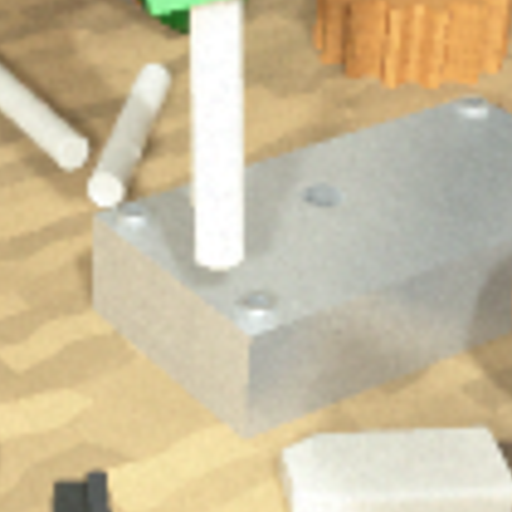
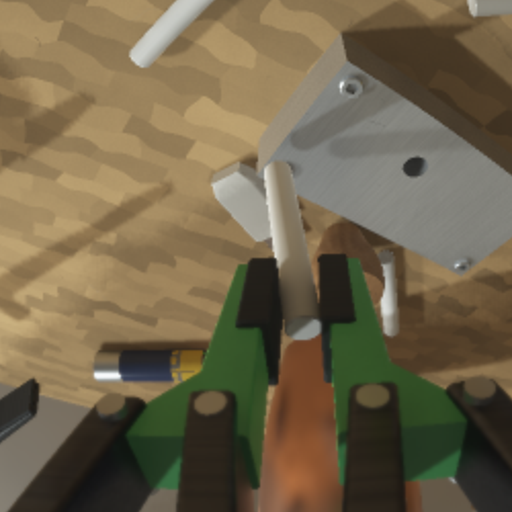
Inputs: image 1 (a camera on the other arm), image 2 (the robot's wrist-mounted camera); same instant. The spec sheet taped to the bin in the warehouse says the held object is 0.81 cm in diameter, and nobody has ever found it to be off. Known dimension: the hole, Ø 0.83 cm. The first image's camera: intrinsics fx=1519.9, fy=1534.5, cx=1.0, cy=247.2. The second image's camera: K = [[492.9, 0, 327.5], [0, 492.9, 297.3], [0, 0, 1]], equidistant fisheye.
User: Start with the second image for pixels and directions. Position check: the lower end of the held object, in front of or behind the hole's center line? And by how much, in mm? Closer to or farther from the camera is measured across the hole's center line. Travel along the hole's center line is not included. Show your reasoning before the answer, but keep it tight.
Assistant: The second image: tip at (277, 171), hole at (415, 167)
The first image: tip at (219, 259), hole at (323, 195)
Let g be the gap along the axis, d the offset away from the second image's camera, and s the offset to the right in the second image
s ≈ -41.7 mm
In the second image it looks -10.8 mm out along the axis: 0.64 g + 0.75 d + 0.16 s = -10.8
In the first image it looks -11.7 mm out along the axis: 0.88 g - 0.03 d + 0.47 s = -11.7
Solving: g = 8.5 mm, d = -12.8 mm
So: In front, 12.8 mm

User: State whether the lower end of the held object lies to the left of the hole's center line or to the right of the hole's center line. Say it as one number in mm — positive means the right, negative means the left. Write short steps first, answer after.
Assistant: Tip at (277, 171), hole at (415, 167)
Gap along the axis ≈ 8.6 mm
Pushed straight in, it lands at (278, 154)
Its miss has a component of 134.7 px to the left
Scale that way ≈ 3.23 px/mm
Offset = 134.7 / 3.23 = 41.7 mm
So: -41.7

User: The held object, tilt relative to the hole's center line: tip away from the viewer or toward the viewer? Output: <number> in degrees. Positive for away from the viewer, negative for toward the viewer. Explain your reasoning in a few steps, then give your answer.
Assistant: Tip at (277, 171)
50 mm back along its center line: (298, 296)
If it were straight, that would be at (276, 312)
The difference has a component of 10.6 px toward the viewer
At about 2.8 px/mm, that's 10.6 / 2.8 = 3.8 mm
Its tail end leans asin(3.8 / 50) = 4° that way, so its tip points away from the viewer
So: +4

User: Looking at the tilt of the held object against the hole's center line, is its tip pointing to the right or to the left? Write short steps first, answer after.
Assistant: Tip at (277, 171)
50 mm back along its center line: (298, 296)
If it were straight, that would be at (276, 312)
The difference has a component of 26.3 px to the right
At about 4.48 px/mm, that's 26.3 / 4.48 = 5.9 mm
Its tail end leans asin(5.9 / 50) = 7° that way, so its tip points to the left
So: Left
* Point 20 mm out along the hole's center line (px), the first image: (331, 98)
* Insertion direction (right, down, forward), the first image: [0.03, 0.86, 0.51]
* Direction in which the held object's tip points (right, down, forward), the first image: [0.07, 0.92, 0.39]
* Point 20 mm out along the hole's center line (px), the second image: (428, 209)
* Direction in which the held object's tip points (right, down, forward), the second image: [-0.17, -0.73, 0.66]
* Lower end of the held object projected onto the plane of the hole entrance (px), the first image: (217, 303)
